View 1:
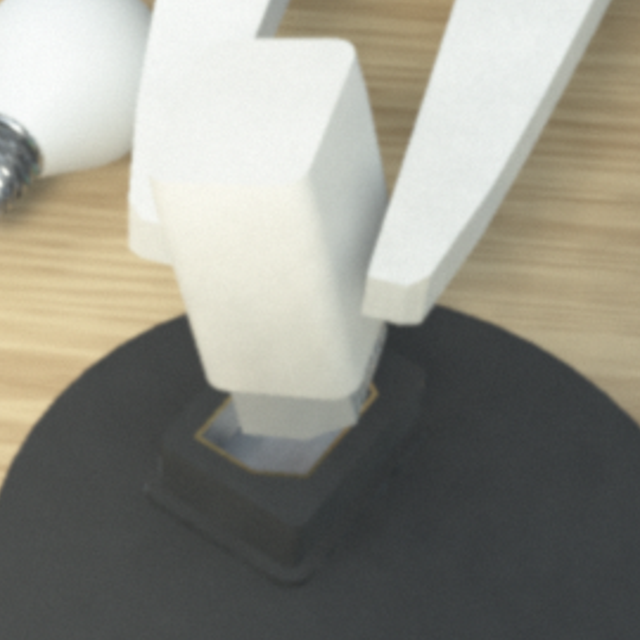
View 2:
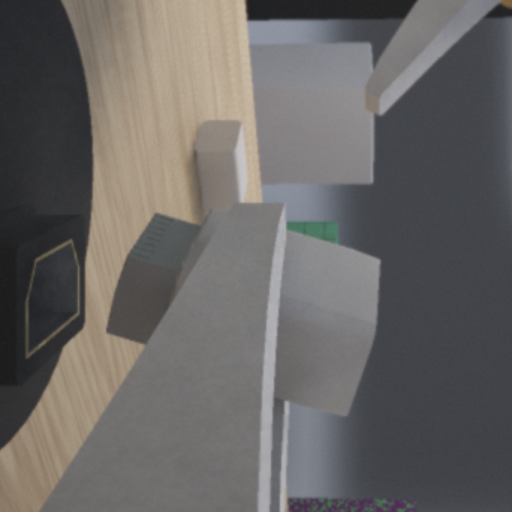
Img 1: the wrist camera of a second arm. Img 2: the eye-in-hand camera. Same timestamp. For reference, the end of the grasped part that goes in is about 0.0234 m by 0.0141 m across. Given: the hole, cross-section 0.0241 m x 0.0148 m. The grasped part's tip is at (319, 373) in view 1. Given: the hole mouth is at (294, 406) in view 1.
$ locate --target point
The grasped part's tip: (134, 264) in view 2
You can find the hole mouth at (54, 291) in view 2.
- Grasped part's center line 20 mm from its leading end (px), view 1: (291, 264)
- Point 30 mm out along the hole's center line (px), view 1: (312, 271)
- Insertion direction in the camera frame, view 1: [0.05, 0.62, 0.79]
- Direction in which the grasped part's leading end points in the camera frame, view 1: [0.29, 0.71, 0.64]
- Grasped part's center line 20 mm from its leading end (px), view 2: (235, 294)
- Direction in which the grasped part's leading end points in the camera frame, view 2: [-0.96, -0.28, 0.02]
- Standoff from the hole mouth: 14 mm
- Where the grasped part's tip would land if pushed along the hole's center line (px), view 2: (59, 264)
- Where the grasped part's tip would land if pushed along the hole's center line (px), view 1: (310, 434)

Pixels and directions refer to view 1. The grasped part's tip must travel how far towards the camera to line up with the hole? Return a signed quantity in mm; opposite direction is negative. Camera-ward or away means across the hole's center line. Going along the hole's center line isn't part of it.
-4

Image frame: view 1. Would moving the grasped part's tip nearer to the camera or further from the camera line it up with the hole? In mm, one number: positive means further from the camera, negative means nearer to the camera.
4

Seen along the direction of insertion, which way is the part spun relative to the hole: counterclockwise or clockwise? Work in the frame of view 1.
It's spun counterclockwise.

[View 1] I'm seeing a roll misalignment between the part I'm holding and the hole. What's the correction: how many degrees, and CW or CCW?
19° CW

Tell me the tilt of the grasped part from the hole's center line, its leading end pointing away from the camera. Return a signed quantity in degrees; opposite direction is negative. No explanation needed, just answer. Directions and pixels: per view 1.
-7

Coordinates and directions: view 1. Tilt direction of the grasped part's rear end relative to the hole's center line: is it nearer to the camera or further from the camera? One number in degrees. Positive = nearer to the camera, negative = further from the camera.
-7

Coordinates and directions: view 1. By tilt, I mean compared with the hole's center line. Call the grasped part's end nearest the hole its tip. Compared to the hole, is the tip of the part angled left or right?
Right.

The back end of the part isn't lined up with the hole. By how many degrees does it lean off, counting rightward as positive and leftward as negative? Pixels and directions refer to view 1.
-16°

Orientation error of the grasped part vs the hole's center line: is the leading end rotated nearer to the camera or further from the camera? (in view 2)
Nearer

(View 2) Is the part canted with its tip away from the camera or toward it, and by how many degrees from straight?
Tip toward the camera, 5°
